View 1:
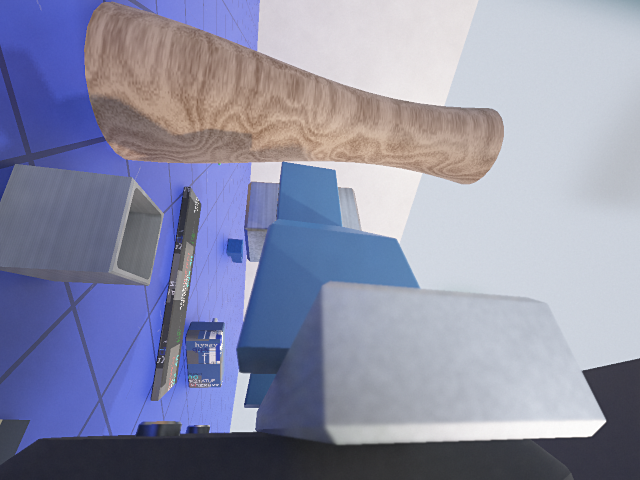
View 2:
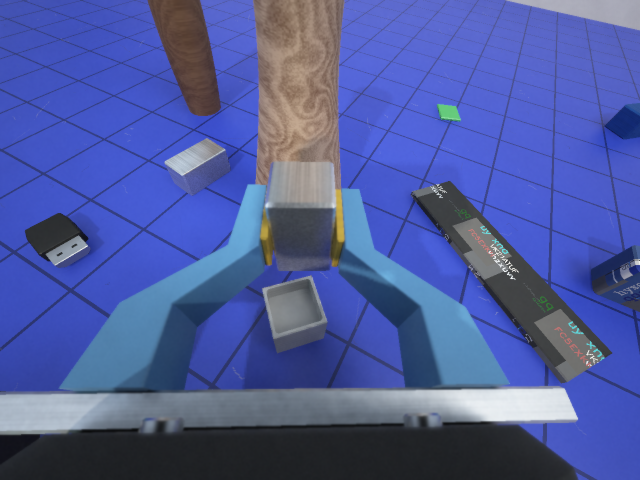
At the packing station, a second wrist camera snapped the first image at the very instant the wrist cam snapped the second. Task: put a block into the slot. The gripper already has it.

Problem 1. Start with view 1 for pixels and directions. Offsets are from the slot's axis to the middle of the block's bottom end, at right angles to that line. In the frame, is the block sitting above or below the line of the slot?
Above
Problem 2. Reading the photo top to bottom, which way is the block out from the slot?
Toward the top
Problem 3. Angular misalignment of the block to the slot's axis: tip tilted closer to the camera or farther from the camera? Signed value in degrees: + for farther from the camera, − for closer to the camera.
0.9
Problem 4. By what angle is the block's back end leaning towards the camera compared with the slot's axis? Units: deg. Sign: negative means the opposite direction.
0.9
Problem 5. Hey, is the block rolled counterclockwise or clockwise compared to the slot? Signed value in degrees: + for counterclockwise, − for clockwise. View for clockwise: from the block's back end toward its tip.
-17.4
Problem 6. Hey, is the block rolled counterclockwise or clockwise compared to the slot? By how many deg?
Clockwise, 17.4 degrees
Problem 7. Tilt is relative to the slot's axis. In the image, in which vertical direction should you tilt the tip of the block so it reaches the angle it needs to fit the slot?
Up
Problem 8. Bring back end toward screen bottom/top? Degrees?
Toward screen bottom, 3.1°
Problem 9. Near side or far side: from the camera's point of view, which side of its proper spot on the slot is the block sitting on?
Far side
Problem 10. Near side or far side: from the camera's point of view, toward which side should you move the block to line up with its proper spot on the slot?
Near side
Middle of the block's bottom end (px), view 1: (247, 222)
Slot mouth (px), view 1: (142, 237)
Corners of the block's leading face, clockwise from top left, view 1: (248, 184), (250, 218), (247, 258), (243, 228)
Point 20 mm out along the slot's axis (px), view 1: (232, 244)
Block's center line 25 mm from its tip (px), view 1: (336, 226)
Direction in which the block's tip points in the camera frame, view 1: [-0.98, -0.03, -0.17]
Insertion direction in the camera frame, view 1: [-0.98, -0.08, -0.19]
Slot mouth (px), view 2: (293, 304)
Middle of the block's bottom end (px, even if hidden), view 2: (304, 250)
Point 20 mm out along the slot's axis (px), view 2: (292, 280)
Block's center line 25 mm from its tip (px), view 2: (302, 194)
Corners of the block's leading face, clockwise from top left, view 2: (283, 232), (326, 232), (327, 269), (280, 269)
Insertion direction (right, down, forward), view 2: [-0.07, 0.58, 0.81]
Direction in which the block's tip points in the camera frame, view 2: [-0.03, 0.61, 0.79]
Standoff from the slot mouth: 22.5 mm
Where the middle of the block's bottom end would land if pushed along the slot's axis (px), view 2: (303, 281)
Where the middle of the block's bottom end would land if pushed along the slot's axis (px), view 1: (158, 214)
